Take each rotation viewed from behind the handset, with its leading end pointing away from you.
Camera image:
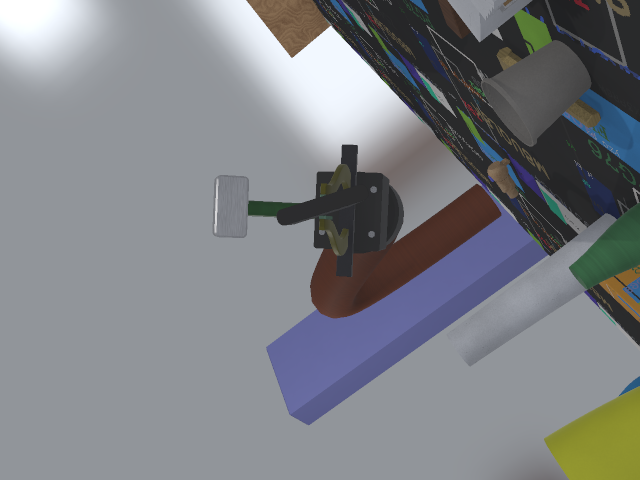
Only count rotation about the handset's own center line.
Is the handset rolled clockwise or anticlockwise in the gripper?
clockwise

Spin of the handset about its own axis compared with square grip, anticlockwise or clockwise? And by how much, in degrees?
20 degrees clockwise
